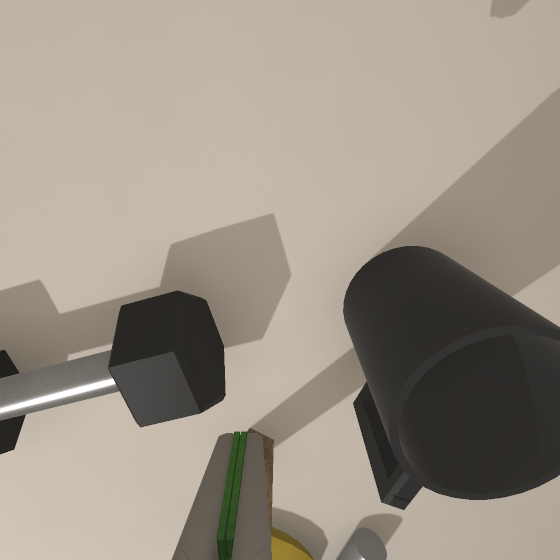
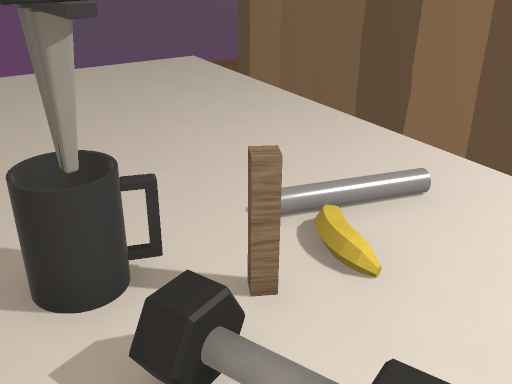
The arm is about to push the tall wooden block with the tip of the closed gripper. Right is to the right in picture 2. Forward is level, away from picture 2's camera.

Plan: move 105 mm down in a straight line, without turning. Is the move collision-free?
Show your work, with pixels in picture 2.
Path of the gripper's tip: (69, 170) to (93, 319)
Height above the table: 137 mm to 32 mm
Nothing is in the way.
Answer: Yes
